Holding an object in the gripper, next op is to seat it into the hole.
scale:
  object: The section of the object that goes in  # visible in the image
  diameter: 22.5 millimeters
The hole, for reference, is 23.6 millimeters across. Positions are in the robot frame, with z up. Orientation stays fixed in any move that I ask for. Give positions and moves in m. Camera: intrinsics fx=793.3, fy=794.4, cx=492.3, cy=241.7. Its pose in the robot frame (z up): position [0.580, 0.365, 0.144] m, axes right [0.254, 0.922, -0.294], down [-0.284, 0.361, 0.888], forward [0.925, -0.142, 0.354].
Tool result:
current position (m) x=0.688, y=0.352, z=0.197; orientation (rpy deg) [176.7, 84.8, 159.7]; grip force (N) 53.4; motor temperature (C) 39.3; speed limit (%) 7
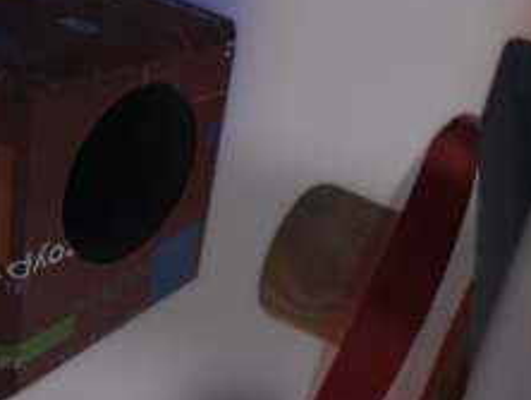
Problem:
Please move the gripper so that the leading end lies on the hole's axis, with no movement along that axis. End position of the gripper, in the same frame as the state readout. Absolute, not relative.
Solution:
x=0.664, y=0.352, z=0.184
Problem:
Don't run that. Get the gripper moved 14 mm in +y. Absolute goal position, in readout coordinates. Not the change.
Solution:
x=0.688, y=0.366, z=0.197
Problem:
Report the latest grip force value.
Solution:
53.4 N
